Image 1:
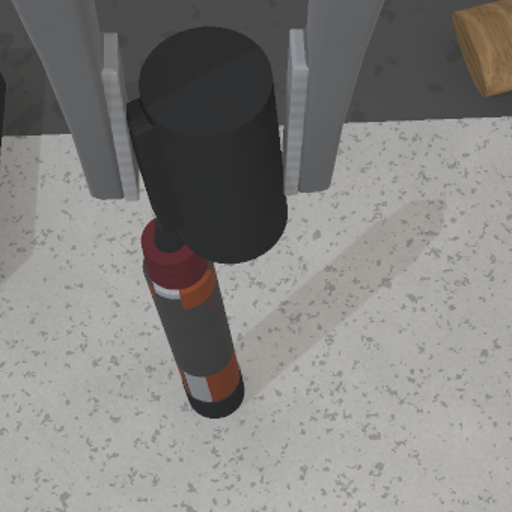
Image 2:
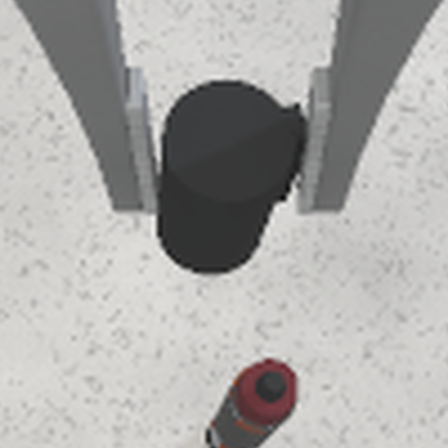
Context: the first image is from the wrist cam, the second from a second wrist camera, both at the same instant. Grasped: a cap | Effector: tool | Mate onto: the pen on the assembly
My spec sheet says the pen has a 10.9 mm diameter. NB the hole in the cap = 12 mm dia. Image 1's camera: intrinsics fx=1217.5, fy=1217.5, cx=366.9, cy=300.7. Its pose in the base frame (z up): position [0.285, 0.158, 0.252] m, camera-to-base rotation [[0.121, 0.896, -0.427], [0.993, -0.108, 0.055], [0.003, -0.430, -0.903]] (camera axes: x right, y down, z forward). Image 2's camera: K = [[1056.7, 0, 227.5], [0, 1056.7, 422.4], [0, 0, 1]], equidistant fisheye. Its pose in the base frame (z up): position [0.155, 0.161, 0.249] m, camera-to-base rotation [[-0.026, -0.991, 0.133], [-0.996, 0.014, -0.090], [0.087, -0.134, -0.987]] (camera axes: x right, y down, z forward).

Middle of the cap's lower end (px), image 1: (232, 215)
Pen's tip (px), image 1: (165, 222)
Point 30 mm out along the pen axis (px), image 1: (134, 118)
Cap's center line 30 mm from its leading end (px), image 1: (206, 85)
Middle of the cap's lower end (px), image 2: (209, 224)
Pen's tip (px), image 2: (274, 381)
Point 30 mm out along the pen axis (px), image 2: (303, 344)
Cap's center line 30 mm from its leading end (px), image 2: (228, 142)
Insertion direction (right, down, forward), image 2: [-0.09, 0.13, 0.99]
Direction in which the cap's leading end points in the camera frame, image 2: [-0.09, 0.13, 0.99]
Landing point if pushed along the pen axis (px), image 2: (197, 280)
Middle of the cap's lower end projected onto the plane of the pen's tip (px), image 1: (250, 309)
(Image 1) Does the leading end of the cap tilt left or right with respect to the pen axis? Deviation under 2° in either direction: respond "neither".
neither
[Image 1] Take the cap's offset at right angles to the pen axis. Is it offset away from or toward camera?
Toward
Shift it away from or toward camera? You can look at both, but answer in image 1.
Away
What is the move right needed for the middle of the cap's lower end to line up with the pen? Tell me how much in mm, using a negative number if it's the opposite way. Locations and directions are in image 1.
-9.8
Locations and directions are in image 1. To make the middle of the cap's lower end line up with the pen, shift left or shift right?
Left
